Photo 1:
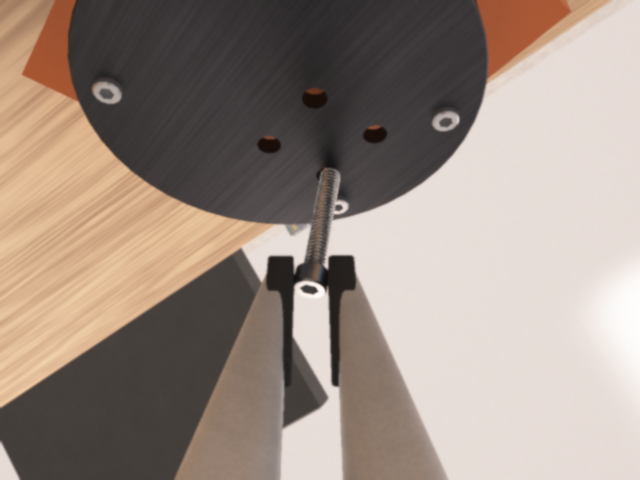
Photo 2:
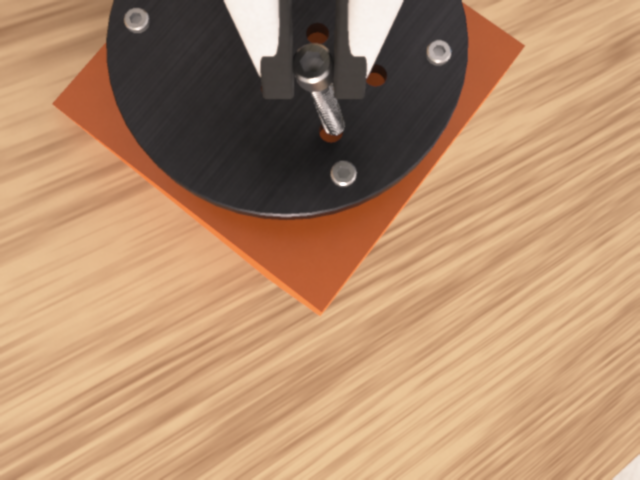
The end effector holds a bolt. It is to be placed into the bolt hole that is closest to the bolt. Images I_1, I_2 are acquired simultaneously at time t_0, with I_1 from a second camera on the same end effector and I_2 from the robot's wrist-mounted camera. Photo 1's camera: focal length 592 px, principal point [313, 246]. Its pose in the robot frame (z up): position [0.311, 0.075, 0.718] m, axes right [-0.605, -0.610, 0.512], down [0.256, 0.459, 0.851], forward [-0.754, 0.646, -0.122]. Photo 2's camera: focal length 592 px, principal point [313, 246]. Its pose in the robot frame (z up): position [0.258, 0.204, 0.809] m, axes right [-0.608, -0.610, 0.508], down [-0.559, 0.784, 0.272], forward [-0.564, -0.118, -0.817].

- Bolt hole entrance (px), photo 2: [331, 130]
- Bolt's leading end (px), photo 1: [330, 174]
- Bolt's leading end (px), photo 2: [334, 125]
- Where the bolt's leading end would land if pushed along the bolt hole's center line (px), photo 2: [334, 126]
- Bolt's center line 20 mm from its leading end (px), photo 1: [319, 237]
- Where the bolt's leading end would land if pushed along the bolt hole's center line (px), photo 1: [330, 172]
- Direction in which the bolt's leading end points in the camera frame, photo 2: [0.16, 0.15, 0.98]
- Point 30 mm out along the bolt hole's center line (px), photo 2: [335, 77]

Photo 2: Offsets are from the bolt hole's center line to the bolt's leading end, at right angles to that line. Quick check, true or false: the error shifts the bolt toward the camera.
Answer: False

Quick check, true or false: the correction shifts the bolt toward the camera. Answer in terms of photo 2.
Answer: True
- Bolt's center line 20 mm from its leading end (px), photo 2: [322, 92]
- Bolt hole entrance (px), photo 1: [327, 175]
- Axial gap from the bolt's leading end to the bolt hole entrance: 0.5 mm

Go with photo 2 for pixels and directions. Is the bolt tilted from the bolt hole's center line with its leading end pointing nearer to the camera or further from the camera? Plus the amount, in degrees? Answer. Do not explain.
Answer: 1° further

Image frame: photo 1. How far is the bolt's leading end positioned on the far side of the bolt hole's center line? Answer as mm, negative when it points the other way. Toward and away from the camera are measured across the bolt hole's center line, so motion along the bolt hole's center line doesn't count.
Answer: -1.0
